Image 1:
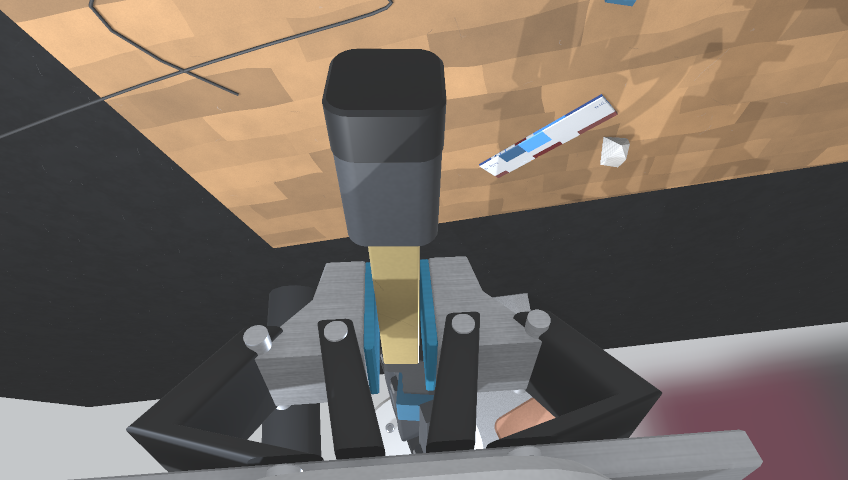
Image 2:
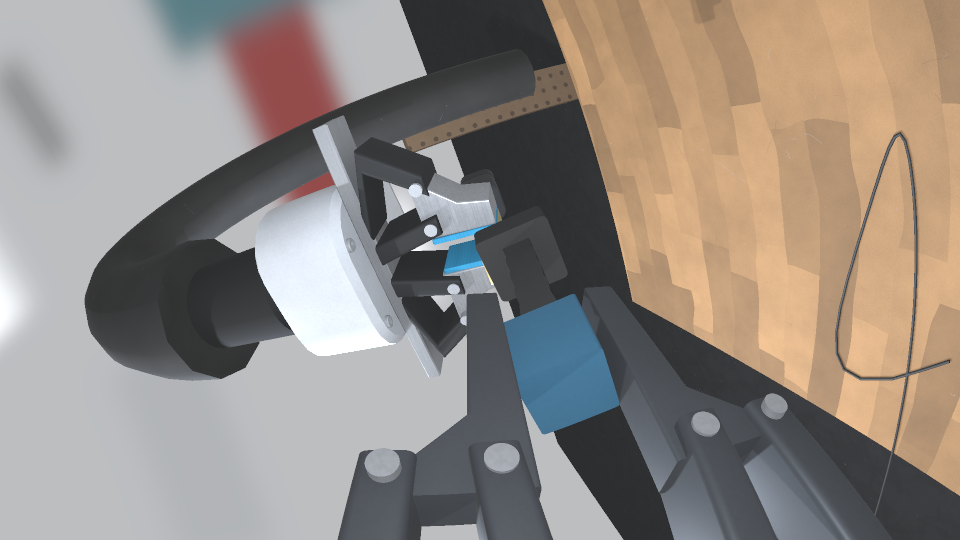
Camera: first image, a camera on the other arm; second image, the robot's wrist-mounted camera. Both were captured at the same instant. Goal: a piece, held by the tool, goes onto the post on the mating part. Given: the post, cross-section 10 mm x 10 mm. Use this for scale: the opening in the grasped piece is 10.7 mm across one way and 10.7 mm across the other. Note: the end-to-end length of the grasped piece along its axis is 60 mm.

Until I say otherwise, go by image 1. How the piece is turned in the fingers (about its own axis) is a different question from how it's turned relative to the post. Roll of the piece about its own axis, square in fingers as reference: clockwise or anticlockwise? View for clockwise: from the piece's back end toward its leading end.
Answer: anticlockwise
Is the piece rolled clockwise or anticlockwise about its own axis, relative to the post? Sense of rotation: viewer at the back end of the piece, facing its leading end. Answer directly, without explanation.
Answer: anticlockwise
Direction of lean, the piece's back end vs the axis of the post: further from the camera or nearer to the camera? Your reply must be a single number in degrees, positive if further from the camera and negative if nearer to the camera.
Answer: 0
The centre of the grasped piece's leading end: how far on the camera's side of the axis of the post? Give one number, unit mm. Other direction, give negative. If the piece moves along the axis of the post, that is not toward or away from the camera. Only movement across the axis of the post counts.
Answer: -6.8
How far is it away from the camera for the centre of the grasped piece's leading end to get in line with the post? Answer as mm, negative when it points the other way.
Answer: -6.8
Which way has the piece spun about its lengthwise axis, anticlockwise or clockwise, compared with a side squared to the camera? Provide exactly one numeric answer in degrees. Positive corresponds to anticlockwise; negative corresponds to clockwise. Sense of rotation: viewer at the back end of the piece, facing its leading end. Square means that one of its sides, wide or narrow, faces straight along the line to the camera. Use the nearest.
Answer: 3
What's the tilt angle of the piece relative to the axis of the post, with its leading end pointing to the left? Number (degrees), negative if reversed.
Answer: 0
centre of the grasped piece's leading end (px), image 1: (420, 328)
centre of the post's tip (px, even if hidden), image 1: (401, 349)
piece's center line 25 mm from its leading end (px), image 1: (420, 363)
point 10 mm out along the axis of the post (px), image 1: (402, 363)
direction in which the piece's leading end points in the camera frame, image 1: [0.01, -0.64, -0.77]
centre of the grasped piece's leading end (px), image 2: (518, 248)
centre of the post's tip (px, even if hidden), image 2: (502, 269)
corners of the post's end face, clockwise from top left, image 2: (484, 262), (511, 253), (519, 275), (493, 284)
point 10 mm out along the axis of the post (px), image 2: (506, 286)
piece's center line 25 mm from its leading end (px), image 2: (534, 292)
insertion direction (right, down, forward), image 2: [-0.08, -0.48, 0.88]
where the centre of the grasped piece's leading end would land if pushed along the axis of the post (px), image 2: (518, 247)
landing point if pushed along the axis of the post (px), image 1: (420, 327)
